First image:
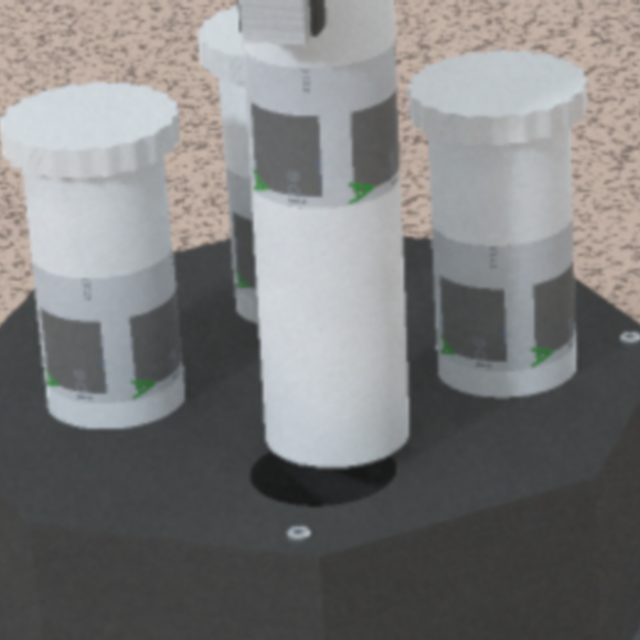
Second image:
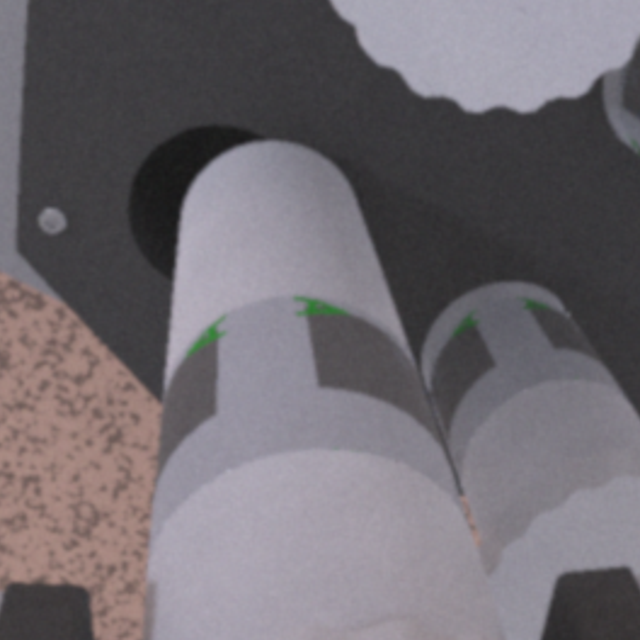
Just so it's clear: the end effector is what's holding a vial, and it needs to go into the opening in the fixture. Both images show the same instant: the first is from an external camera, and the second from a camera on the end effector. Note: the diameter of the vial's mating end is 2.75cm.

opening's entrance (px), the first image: (323, 471)
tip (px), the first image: (337, 438)
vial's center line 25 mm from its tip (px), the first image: (332, 319)
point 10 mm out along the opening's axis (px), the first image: (320, 424)
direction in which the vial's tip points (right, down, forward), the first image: [0.05, 0.86, 0.50]
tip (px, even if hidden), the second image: (270, 224)
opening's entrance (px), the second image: (216, 211)
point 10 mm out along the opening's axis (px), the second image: (216, 234)
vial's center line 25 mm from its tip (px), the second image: (278, 294)
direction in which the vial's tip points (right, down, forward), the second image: [0.00, -0.34, 0.94]
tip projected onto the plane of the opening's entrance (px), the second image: (269, 217)
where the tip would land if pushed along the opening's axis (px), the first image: (338, 451)
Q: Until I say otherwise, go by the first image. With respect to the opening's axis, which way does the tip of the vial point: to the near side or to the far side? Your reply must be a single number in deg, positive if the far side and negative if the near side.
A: -0.1
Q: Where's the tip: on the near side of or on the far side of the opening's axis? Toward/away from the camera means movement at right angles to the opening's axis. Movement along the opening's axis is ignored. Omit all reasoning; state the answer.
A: far side
